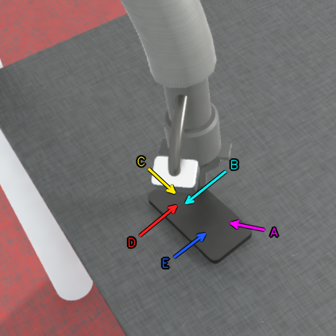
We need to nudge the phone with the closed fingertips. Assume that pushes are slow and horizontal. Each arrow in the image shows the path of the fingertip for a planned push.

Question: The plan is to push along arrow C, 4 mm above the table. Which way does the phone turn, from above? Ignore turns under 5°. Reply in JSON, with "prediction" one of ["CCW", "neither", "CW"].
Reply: {"prediction": "neither"}
